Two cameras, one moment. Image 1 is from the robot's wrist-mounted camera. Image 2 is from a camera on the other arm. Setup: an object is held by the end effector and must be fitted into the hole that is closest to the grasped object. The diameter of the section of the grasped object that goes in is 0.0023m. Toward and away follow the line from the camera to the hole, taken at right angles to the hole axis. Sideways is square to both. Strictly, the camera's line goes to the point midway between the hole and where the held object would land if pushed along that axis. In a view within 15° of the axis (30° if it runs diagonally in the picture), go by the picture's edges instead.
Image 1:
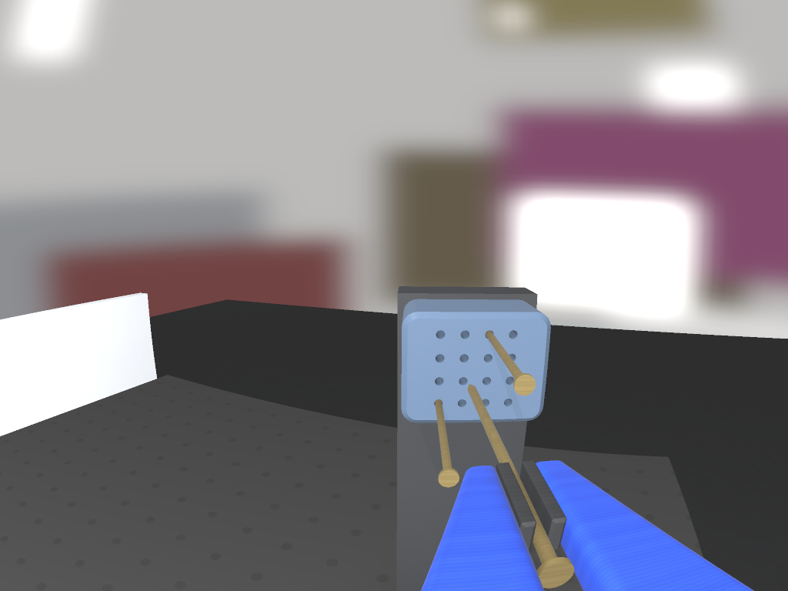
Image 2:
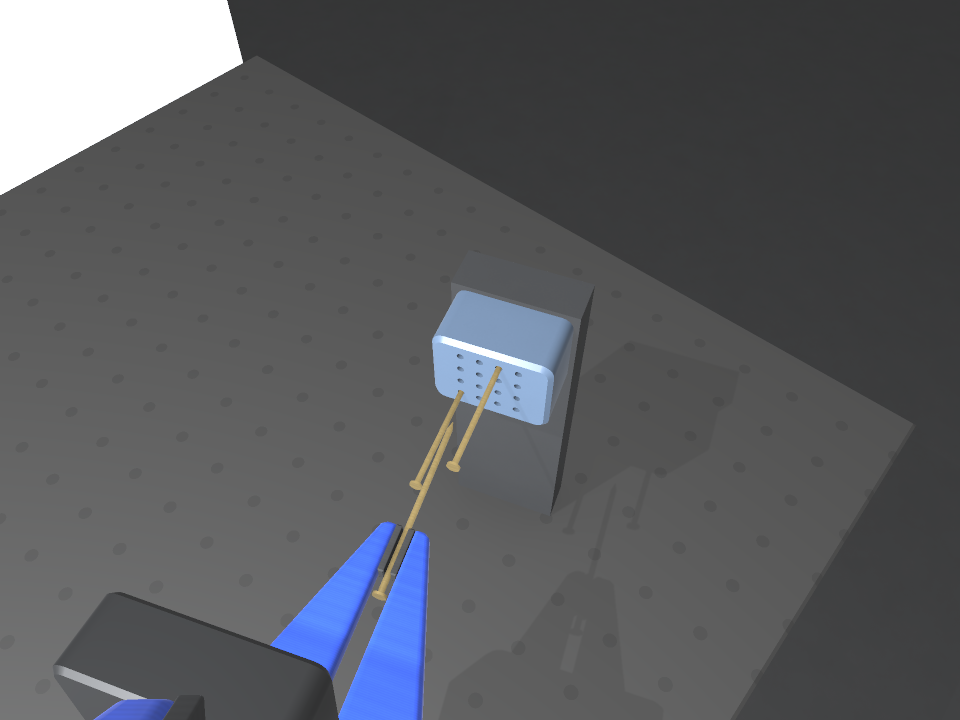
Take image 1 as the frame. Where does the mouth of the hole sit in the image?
x=464, y=358
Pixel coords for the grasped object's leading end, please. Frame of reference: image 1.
x=469, y=384
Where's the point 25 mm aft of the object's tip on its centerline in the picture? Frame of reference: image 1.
x=487, y=424
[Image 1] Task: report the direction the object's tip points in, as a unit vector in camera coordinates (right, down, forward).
[0.00, -0.16, 0.99]
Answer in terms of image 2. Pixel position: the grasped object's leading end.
x=452, y=422
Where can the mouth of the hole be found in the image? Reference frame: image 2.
x=479, y=374
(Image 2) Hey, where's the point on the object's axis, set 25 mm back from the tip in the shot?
x=429, y=477
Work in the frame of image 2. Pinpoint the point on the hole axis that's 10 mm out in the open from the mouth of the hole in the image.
x=470, y=393
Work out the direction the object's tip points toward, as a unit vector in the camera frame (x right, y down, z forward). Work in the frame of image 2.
[0.32, -0.75, 0.57]
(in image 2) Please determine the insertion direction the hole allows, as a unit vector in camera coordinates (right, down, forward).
[0.36, -0.74, 0.57]
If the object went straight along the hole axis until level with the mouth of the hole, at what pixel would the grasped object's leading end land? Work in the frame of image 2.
x=476, y=374
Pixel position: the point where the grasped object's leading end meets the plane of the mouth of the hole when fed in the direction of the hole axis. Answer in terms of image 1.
x=460, y=358
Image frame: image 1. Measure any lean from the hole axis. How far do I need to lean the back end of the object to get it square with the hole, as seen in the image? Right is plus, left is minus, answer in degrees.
-2°
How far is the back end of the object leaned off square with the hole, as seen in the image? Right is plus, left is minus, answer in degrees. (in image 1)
2°
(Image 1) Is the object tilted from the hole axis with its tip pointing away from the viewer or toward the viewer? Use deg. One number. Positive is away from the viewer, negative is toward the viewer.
-1
